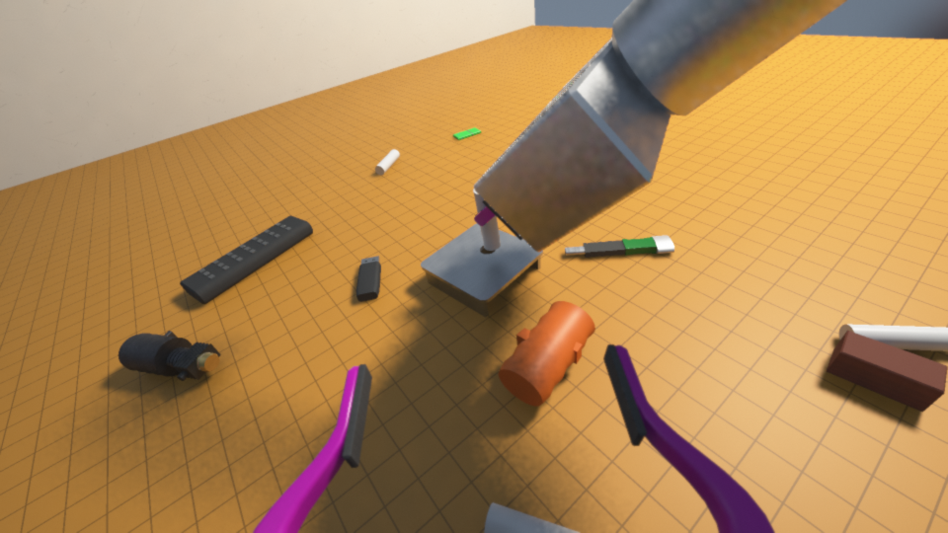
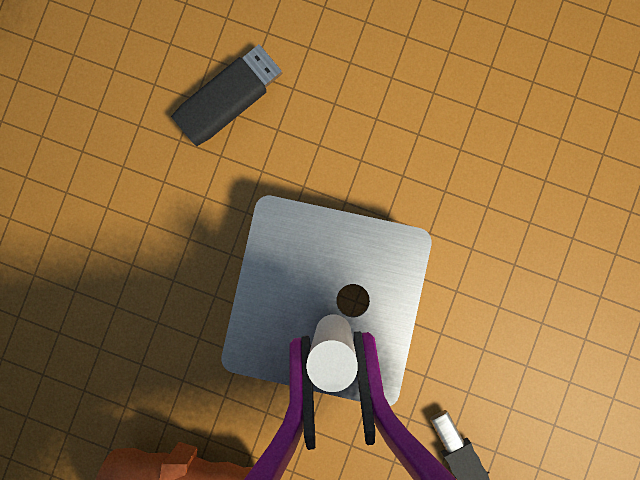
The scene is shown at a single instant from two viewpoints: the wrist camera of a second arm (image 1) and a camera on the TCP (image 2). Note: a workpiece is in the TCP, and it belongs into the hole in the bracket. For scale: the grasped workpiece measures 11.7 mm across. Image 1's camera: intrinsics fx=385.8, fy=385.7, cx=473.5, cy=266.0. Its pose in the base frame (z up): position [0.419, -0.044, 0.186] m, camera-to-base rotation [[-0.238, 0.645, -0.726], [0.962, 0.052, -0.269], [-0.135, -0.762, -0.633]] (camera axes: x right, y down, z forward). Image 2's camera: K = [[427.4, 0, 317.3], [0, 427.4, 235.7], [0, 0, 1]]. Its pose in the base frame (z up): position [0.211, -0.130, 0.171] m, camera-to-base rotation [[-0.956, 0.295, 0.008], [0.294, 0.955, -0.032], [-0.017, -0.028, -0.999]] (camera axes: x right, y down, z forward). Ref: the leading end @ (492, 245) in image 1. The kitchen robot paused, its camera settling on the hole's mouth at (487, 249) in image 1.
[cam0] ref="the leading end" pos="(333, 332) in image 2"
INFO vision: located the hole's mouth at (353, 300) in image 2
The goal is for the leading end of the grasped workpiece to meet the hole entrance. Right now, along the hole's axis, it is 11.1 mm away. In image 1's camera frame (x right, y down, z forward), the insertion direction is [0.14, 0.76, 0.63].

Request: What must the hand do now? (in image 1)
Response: Move the workpiece 3 mm left and 11 mm farther from the camera. Then guide it straight in.
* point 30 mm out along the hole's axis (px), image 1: (482, 213)
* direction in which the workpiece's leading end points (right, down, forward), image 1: [0.16, 0.75, 0.64]
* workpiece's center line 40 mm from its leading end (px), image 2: (332, 362)
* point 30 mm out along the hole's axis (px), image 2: (359, 313)
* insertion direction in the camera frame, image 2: [0.02, 0.03, 1.00]
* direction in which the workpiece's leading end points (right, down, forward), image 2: [0.04, 0.05, 1.00]
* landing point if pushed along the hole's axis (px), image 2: (332, 326)
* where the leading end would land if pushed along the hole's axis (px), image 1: (493, 257)
